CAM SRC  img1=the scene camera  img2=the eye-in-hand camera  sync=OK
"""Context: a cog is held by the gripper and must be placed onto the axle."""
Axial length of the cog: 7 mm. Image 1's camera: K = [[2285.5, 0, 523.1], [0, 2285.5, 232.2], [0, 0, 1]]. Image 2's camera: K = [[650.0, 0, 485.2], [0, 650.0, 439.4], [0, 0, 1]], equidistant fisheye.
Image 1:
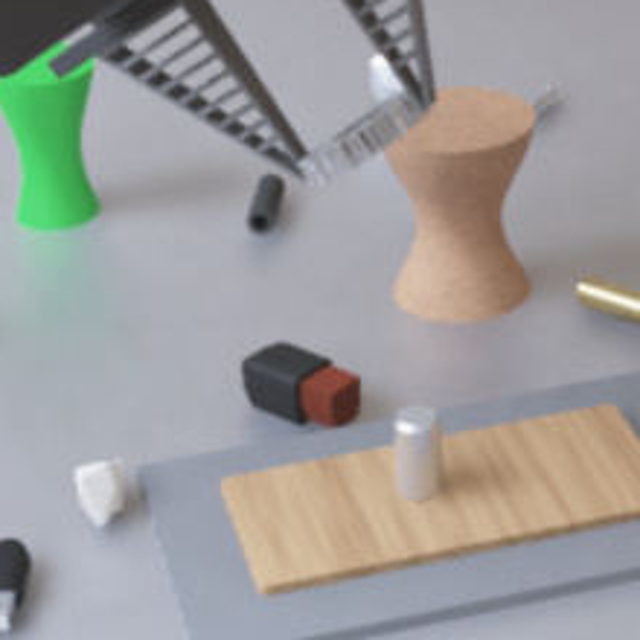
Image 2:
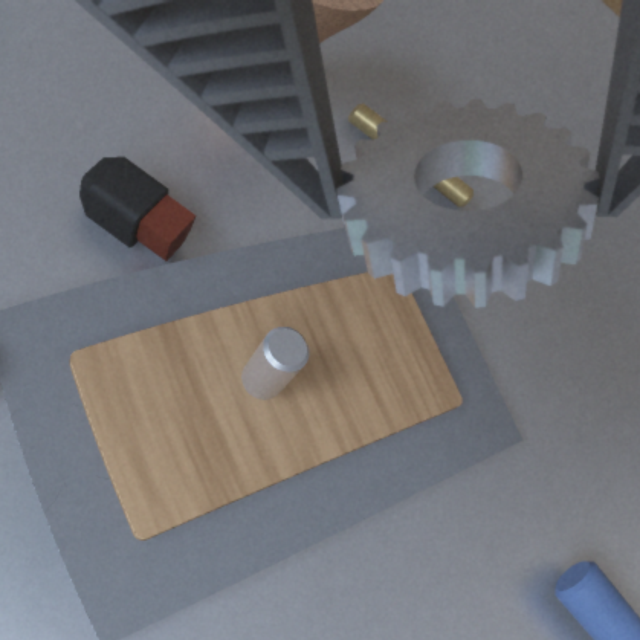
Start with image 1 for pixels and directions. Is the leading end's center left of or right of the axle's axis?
left
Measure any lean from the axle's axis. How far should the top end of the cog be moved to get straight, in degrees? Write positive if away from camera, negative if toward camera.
-17.2°
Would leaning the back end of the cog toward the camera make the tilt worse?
No
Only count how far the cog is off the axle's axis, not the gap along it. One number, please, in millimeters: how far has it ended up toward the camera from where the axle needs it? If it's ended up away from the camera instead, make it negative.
+16.8 mm
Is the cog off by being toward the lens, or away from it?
Toward the lens, 16.8 mm.
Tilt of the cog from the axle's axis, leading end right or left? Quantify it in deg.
right, 30.7 degrees
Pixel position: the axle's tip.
x=417, y=415
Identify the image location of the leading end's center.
x=373, y=147
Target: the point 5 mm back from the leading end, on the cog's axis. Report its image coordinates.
x=362, y=131
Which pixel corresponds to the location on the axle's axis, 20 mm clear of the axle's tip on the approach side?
x=413, y=355
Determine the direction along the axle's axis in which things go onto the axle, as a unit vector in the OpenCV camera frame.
[0.03, 0.89, 0.45]
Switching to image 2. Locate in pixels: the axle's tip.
x=288, y=347
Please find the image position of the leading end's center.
x=468, y=209
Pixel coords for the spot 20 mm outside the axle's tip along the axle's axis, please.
x=314, y=315
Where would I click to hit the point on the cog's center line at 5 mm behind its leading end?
x=468, y=185
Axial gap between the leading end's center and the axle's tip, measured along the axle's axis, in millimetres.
92.6 mm
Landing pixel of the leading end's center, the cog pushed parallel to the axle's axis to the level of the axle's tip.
x=273, y=407
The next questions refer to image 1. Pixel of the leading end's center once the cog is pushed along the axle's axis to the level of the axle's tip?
x=392, y=448
